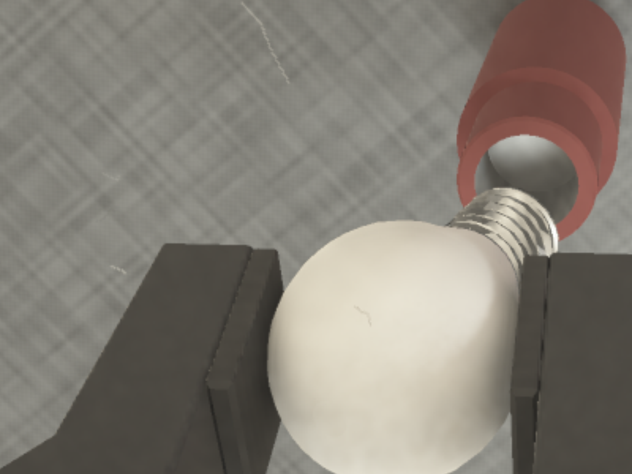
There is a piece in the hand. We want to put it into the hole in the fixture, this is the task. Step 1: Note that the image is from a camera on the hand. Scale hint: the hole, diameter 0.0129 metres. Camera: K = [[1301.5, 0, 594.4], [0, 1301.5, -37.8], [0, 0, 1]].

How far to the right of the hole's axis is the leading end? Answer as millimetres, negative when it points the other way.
0

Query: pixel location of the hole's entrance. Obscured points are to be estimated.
[526, 184]

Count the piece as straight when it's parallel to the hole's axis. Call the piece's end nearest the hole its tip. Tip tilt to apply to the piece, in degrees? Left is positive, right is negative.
+17.2°

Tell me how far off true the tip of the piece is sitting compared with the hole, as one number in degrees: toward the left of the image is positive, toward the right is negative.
-17.2°

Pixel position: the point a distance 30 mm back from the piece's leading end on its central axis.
[379, 368]

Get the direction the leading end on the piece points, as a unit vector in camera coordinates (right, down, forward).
[0.36, -0.23, 0.90]

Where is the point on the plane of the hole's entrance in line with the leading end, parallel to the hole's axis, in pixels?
[525, 186]

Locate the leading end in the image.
[513, 233]

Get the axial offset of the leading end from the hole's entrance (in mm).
13 mm

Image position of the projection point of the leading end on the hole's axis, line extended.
[514, 231]

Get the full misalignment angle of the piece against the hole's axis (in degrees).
17.8°
